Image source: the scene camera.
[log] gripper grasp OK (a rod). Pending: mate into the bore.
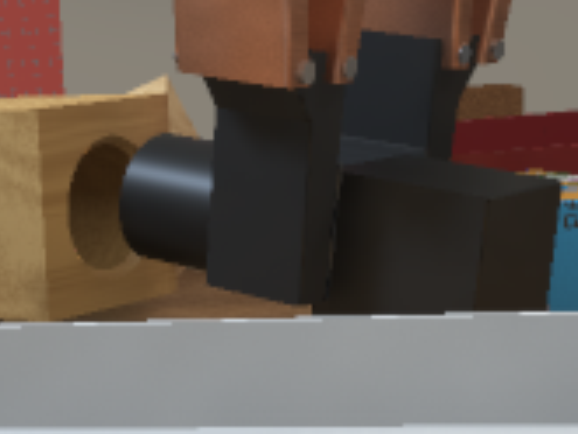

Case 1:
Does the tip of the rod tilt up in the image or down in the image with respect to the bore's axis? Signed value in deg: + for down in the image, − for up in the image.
-9
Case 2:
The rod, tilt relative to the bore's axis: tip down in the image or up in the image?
Up
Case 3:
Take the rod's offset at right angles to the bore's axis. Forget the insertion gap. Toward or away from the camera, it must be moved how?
Toward the camera
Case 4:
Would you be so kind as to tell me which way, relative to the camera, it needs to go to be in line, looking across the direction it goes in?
Toward the camera
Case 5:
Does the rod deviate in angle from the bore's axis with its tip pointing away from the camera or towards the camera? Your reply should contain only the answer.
Towards
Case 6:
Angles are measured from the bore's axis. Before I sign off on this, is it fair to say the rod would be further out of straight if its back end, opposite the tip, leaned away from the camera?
Yes
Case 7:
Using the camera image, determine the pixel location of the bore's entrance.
[112, 207]
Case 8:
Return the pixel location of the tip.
[157, 195]
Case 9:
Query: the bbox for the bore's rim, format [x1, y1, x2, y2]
[73, 144, 150, 270]
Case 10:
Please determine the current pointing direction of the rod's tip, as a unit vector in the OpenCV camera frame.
[-0.71, -0.20, 0.67]
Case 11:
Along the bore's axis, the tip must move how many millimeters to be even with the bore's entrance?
9 mm
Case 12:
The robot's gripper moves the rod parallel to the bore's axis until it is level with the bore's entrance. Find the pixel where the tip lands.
[125, 195]
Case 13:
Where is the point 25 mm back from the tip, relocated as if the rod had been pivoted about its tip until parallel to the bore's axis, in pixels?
[249, 197]
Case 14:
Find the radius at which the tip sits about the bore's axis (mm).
5
